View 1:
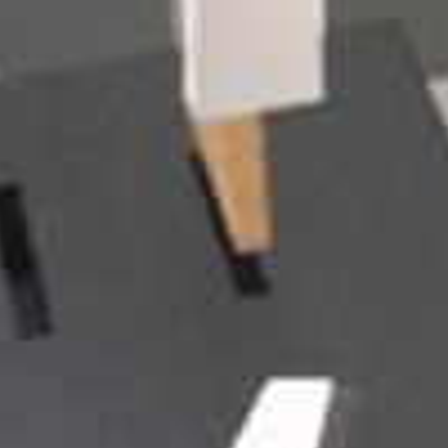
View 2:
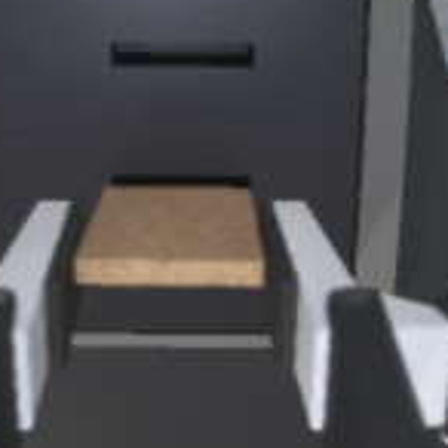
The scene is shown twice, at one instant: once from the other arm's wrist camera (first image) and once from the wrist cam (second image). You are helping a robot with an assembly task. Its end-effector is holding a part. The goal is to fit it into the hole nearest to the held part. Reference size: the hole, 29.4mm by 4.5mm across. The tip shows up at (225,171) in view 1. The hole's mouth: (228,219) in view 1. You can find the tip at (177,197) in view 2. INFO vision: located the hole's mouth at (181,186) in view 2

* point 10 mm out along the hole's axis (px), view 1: (226,164)
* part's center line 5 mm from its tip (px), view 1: (223,144)
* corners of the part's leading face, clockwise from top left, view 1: (184,102), (214,96), (269,245), (238,252)
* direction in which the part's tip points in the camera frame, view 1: [-0.03, 0.66, 0.75]
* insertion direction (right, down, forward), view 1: [-0.07, 0.70, 0.71]
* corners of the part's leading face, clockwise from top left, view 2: (106,186), (249,188), (249,207), (106,206)
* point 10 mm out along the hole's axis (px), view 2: (181,199)
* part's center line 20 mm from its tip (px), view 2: (174,222)
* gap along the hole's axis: 9.6 mm
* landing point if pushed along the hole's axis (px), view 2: (177,184)
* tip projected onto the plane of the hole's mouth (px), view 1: (227,224)
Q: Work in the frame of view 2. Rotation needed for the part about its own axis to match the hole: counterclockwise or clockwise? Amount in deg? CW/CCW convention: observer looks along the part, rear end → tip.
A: 1 deg clockwise
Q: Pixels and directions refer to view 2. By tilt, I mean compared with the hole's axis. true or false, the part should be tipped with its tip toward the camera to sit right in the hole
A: true
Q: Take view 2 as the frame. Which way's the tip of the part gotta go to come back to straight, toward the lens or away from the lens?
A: Toward
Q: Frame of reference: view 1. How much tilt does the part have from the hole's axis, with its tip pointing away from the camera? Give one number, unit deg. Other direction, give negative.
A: 2
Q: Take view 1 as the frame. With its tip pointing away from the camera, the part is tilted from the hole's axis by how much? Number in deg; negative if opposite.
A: 2
